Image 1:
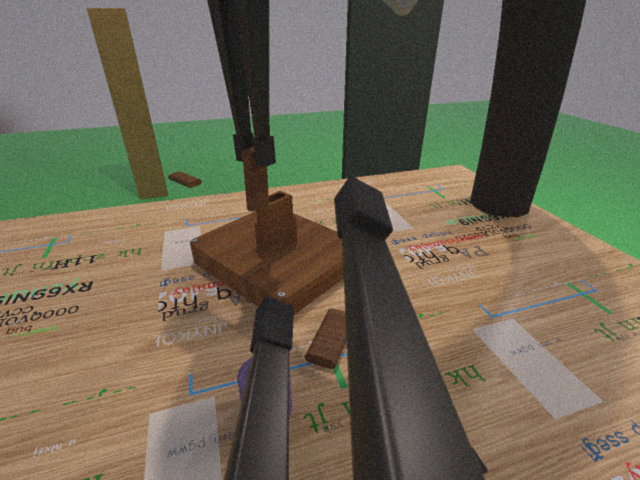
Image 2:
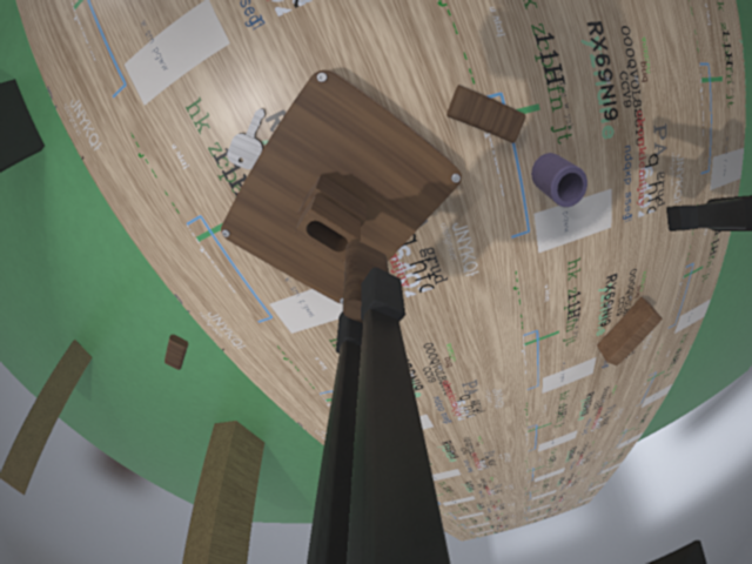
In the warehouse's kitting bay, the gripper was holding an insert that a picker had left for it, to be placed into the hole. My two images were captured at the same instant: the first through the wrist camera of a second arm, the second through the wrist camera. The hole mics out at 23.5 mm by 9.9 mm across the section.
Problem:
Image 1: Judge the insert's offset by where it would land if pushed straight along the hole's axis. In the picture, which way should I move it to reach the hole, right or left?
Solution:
right
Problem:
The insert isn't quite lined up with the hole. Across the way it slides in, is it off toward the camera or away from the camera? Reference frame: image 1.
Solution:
toward
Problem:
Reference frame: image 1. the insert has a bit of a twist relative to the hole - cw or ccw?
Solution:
ccw
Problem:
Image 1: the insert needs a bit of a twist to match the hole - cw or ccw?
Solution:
cw
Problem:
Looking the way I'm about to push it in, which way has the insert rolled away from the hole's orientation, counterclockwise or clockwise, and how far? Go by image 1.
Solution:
Counterclockwise, 7°.
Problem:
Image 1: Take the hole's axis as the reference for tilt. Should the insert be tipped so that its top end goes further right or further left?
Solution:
left
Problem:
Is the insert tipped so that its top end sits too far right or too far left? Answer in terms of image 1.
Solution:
right
